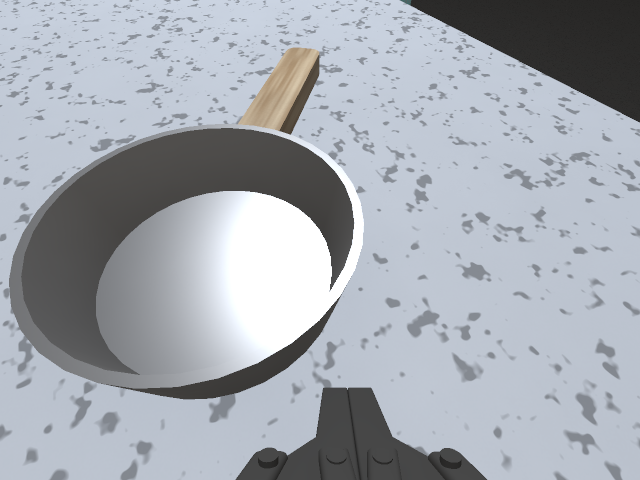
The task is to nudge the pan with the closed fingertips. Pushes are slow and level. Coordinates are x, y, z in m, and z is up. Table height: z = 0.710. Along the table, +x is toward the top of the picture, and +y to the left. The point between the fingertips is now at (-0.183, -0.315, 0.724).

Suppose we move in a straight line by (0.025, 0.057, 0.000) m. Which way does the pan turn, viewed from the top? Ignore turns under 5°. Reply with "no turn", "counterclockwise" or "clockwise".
clockwise
